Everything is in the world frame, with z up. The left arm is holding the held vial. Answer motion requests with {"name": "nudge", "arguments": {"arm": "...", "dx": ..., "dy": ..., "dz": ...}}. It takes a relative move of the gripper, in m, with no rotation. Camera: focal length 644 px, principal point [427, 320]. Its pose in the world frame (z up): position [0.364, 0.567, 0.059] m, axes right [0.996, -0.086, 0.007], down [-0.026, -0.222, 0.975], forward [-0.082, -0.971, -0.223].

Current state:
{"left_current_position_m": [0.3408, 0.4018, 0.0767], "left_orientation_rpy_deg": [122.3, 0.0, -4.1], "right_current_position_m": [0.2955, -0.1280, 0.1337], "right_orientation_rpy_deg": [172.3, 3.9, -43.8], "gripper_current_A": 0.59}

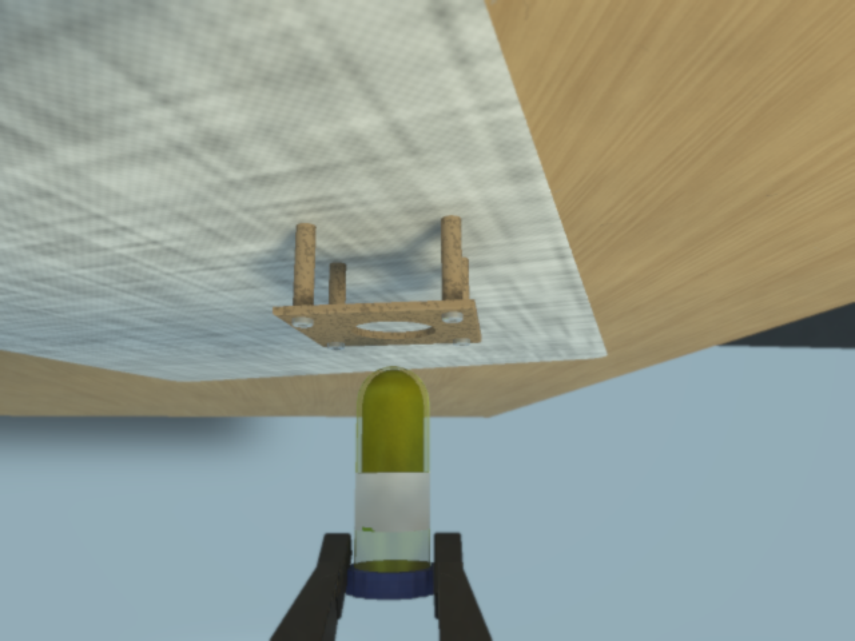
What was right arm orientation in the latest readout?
[172.3, 3.9, -43.8]
